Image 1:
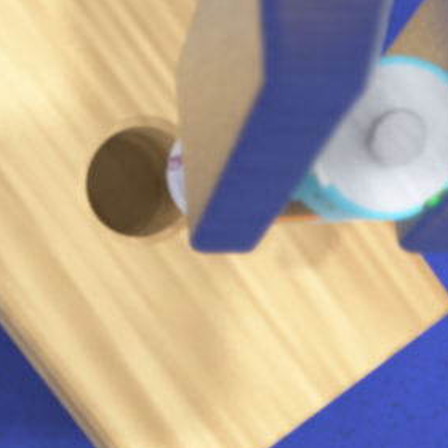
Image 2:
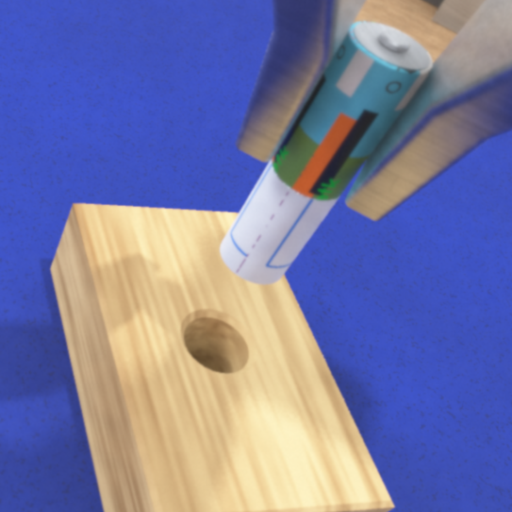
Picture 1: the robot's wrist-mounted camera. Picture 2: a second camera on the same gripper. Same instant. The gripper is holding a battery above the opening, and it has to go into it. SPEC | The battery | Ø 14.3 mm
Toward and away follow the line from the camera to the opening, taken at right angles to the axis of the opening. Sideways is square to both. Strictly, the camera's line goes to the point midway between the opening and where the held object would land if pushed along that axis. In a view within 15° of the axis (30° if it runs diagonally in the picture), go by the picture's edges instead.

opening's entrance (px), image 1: (142,181)
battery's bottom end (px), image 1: (221,170)
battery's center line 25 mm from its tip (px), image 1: (291,157)
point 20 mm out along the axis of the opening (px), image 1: (178,174)
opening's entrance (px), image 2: (218,341)
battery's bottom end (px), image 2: (251,259)
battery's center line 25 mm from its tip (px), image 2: (311,167)
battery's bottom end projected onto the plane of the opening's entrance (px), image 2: (203,332)
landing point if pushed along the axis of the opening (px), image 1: (169,180)
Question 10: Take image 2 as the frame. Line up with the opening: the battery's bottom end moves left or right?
right
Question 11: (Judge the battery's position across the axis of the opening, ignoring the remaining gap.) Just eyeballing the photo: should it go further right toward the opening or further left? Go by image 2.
It should go further right.
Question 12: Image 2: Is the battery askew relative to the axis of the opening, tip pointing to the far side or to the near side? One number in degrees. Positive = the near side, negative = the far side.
0
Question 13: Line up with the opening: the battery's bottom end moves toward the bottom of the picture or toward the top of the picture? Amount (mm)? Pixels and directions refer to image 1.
0.2 mm down
